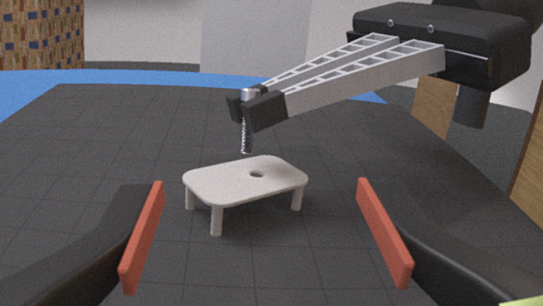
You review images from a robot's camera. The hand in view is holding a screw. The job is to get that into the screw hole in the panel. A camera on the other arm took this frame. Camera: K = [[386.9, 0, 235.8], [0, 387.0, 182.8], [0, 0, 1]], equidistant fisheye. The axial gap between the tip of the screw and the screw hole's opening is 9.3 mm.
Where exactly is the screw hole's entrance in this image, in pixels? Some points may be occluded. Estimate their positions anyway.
[256, 173]
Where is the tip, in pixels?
[247, 152]
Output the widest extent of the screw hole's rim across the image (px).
14
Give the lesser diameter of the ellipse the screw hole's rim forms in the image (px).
6
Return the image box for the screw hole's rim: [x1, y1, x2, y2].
[249, 170, 263, 176]
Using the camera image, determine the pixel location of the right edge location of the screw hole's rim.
[263, 174]
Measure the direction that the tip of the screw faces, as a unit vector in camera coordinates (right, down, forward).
[-0.05, 0.94, 0.33]
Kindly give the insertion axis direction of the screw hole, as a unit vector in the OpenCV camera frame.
[-0.08, 0.88, 0.47]
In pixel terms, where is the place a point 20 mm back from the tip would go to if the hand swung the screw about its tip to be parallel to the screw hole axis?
[250, 115]
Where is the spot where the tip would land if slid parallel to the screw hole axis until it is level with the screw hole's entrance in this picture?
[245, 169]
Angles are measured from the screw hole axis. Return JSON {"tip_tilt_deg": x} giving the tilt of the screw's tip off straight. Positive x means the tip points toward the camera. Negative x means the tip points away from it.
{"tip_tilt_deg": 8}
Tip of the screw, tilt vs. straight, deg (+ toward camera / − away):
8°
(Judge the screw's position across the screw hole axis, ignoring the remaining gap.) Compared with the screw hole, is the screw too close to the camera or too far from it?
Too far
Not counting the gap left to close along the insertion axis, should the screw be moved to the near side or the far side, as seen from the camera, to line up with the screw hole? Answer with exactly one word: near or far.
near
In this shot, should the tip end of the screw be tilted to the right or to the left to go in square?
It should be tilted to the left.
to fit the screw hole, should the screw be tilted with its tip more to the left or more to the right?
left
